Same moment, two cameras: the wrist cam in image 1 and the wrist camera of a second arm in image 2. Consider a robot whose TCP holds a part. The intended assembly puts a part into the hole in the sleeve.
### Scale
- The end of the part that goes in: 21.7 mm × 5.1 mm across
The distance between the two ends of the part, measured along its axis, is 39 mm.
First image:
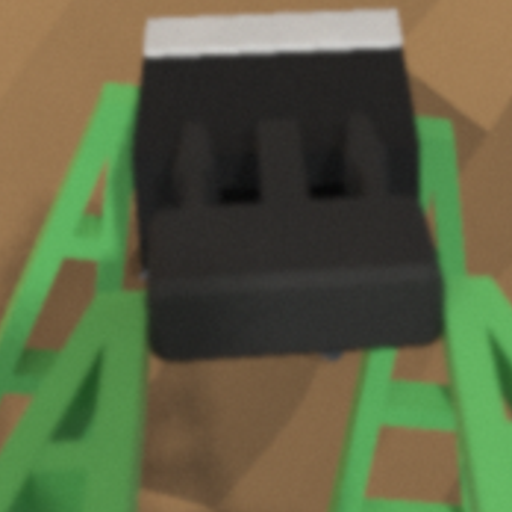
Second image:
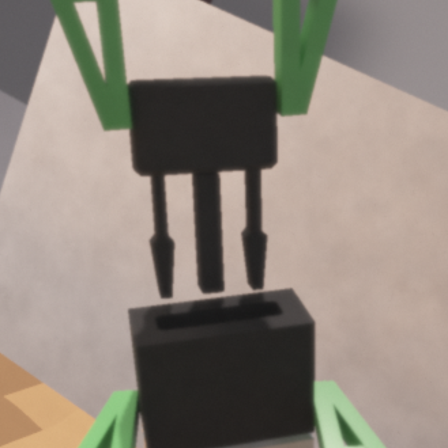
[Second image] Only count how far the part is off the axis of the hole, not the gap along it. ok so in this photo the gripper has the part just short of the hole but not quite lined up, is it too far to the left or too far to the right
too far to the left

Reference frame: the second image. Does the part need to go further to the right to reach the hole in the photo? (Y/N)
Y

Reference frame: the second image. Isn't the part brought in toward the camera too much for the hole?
No

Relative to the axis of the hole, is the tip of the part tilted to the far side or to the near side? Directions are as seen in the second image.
Near side

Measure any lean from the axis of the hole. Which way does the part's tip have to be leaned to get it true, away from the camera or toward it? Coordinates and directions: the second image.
Away

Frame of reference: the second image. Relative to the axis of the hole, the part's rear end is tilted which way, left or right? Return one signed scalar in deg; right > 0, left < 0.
1

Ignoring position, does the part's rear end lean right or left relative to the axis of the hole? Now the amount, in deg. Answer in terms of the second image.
1° right

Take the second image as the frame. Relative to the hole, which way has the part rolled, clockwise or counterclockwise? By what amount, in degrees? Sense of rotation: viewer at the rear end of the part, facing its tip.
0°

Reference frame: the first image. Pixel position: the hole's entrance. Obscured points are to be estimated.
(278, 209)

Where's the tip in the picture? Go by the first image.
(277, 140)

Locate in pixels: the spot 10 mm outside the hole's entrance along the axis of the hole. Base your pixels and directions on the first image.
(279, 261)

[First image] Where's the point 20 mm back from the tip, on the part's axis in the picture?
(286, 223)

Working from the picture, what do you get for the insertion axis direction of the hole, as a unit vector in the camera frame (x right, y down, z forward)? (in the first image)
[-0.04, -0.50, 0.87]

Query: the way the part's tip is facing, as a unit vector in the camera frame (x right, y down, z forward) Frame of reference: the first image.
[-0.07, -0.39, 0.92]

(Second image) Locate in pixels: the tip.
(211, 290)

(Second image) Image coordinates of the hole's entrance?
(219, 315)

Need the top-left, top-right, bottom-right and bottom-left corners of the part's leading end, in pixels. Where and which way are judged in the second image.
(158, 290), (257, 281), (264, 289), (161, 299)

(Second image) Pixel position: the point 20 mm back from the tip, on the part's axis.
(206, 185)

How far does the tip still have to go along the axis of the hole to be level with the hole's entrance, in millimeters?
0.8 mm

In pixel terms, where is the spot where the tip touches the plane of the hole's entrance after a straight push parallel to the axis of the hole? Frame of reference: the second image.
(211, 293)

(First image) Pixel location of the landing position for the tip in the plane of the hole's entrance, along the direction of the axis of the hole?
(277, 136)

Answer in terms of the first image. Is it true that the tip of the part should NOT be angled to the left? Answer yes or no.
yes

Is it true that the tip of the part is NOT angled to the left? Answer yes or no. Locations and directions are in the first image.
no
